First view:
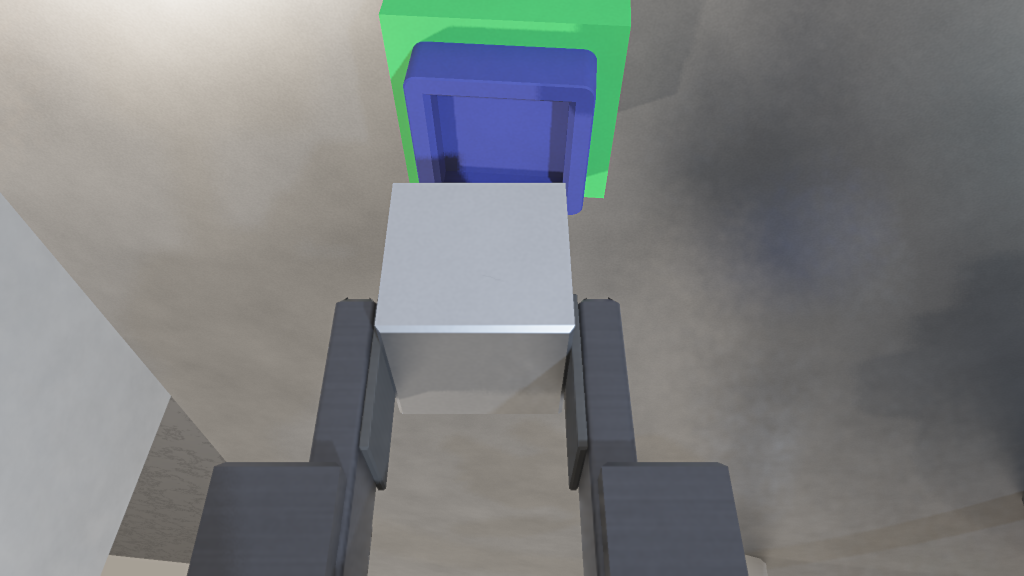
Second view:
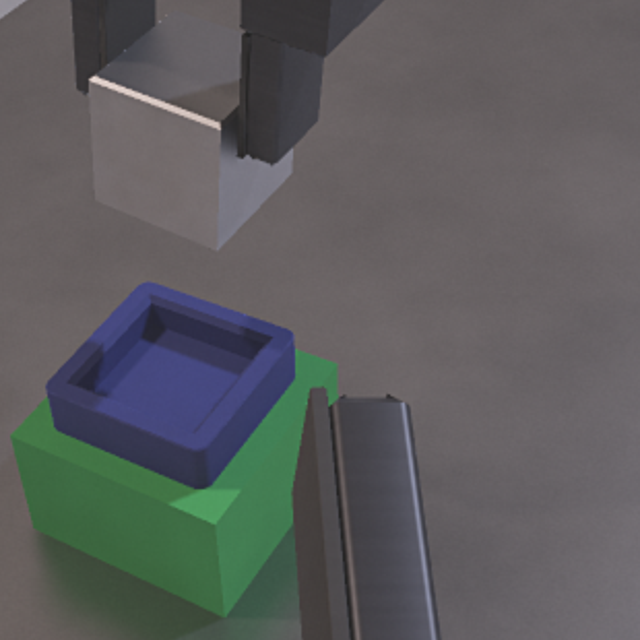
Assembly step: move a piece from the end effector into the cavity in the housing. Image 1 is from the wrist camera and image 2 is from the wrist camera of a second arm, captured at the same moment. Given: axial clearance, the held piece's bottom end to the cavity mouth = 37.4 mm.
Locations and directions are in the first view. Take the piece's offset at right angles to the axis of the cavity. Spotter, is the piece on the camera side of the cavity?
Yes
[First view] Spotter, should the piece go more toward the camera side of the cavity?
No
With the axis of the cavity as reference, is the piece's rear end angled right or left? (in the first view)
right
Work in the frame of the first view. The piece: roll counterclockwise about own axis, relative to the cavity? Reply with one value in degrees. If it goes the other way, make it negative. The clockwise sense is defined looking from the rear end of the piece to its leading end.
-1
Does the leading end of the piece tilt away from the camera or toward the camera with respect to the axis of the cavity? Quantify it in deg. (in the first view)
away, 2°
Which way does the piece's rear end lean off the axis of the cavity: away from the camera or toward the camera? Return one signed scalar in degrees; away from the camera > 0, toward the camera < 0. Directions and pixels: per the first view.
-2
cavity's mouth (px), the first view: (500, 153)
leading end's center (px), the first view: (481, 234)
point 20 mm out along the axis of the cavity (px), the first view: (491, 217)
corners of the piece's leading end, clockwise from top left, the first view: (398, 182), (560, 182), (551, 278), (415, 278)
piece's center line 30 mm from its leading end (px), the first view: (478, 370)
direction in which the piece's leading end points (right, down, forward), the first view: [0.00, -0.82, 0.57]
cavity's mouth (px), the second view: (170, 359)
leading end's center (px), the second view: (194, 189)
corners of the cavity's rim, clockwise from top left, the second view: (150, 298), (265, 339), (192, 427), (74, 380)
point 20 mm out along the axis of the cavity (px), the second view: (161, 293)
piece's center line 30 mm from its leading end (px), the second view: (195, 69)
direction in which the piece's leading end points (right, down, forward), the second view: [0.02, 0.69, 0.73]
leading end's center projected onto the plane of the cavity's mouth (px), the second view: (206, 320)
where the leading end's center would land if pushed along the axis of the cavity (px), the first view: (500, 104)
